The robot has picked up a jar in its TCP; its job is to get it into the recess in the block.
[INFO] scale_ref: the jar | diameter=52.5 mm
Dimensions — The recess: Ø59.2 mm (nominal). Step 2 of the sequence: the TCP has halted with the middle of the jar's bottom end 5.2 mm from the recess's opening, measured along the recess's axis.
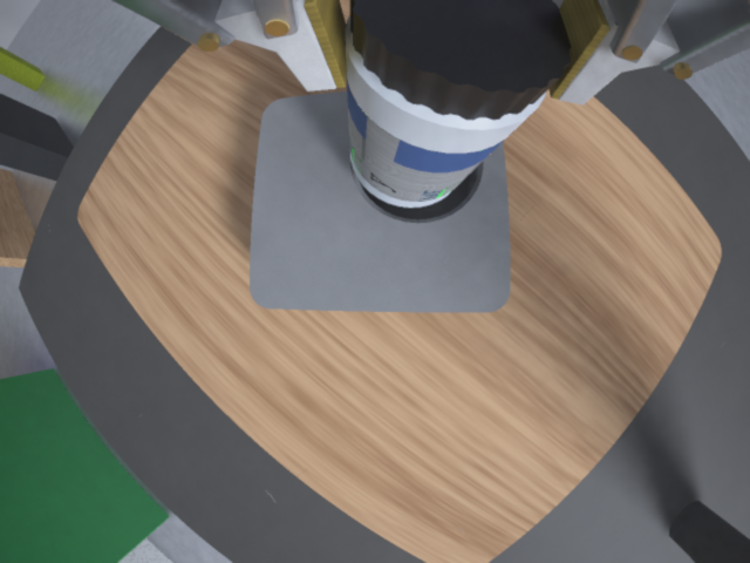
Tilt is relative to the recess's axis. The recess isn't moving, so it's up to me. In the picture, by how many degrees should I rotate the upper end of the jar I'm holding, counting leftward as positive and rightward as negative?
9°
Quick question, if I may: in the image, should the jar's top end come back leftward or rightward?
It should come back 9° leftward.
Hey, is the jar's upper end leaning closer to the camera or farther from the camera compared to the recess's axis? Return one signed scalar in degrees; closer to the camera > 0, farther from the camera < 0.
0
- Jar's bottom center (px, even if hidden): [408, 153]
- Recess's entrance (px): [416, 157]
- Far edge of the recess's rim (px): [417, 104]
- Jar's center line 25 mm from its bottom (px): [417, 129]
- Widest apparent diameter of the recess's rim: 125 px
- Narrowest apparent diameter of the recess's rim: 113 px
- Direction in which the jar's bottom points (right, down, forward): [-0.05, 0.01, 1.00]
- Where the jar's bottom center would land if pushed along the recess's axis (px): [408, 157]
